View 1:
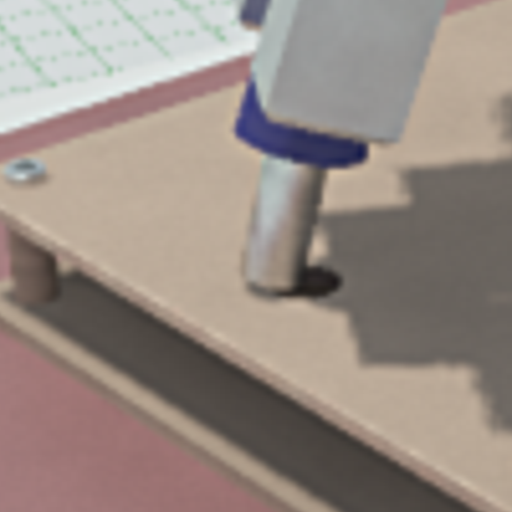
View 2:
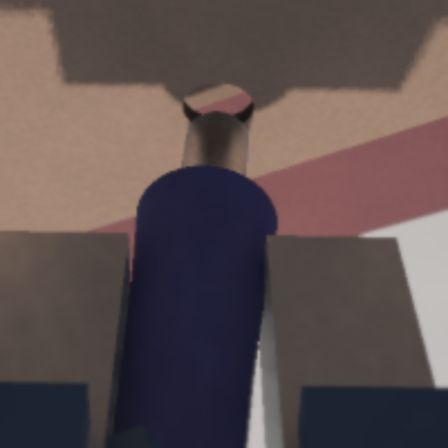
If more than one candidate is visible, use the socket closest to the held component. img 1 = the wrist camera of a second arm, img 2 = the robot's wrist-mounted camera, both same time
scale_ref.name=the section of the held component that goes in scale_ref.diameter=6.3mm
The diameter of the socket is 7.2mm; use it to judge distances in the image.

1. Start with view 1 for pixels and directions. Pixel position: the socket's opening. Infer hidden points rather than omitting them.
(304, 282)

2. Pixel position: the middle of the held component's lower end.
(270, 276)

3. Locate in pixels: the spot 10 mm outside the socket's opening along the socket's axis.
(300, 186)

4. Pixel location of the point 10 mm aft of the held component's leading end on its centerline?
(292, 178)

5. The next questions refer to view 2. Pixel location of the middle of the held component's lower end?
(217, 135)

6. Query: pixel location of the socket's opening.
(218, 107)

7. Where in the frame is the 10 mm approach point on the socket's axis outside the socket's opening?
(217, 187)

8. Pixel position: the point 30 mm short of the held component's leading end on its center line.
(189, 359)

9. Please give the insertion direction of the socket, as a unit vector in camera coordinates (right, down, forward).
[0.00, -0.78, 0.63]

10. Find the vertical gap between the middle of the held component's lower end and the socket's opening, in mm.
1.0 mm

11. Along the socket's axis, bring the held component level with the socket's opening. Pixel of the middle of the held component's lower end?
(217, 128)

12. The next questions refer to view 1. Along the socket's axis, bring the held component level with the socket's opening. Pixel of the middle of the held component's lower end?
(270, 285)

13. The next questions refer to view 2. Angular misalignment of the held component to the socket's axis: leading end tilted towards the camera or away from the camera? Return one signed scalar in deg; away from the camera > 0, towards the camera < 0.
+15

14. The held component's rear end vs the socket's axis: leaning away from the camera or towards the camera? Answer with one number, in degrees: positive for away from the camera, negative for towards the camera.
-15

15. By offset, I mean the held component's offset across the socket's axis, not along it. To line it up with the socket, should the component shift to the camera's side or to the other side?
the camera's side
